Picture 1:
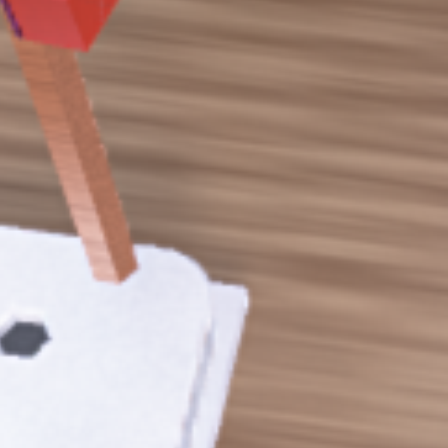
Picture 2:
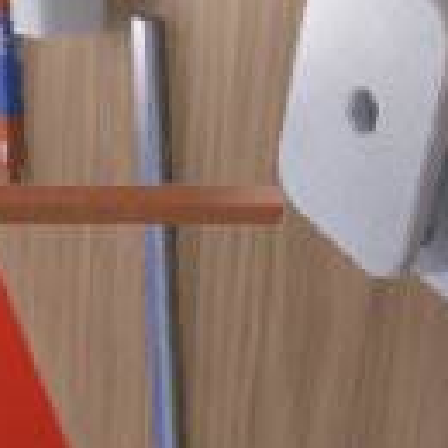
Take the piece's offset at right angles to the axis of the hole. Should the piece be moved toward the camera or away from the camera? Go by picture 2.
toward the camera
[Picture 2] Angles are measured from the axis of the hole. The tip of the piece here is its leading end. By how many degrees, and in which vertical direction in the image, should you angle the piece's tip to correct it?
3° up
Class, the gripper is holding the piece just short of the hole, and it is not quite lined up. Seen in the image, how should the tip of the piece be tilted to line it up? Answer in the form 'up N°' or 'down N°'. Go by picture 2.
up 3°
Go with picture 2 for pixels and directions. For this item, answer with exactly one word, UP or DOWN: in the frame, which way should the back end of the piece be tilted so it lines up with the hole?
DOWN
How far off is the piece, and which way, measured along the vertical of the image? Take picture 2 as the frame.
9.3 mm toward the bottom
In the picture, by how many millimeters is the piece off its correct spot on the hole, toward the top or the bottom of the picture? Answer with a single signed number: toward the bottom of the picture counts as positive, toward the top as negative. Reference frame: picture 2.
+9.3 mm
